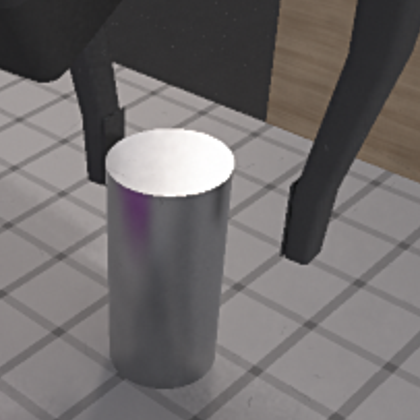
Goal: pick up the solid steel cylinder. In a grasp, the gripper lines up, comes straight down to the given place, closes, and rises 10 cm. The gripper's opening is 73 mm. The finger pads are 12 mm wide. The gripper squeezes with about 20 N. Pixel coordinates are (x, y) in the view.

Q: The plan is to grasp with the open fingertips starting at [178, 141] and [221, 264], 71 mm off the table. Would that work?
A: Yes
